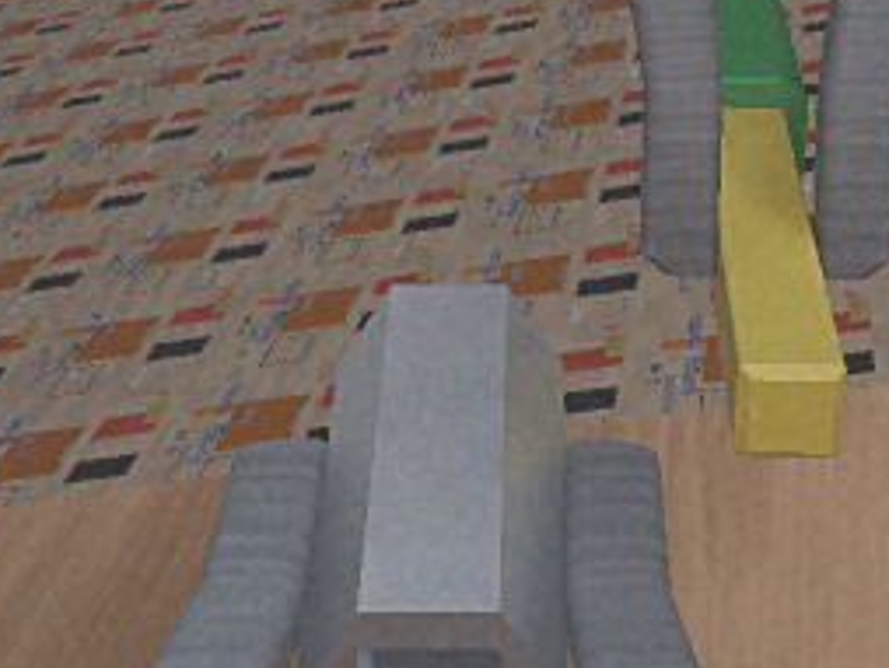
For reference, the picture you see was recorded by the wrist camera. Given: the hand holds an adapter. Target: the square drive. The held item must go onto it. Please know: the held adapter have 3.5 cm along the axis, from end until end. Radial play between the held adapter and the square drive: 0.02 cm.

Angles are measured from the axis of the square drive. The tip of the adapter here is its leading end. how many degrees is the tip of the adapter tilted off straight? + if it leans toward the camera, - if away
+7°
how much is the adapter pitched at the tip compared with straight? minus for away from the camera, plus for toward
+7°
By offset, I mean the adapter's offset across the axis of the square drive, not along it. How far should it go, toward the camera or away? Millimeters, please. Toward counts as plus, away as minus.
-8.6 mm
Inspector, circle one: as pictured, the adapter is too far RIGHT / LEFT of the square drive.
Left
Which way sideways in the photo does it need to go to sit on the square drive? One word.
right
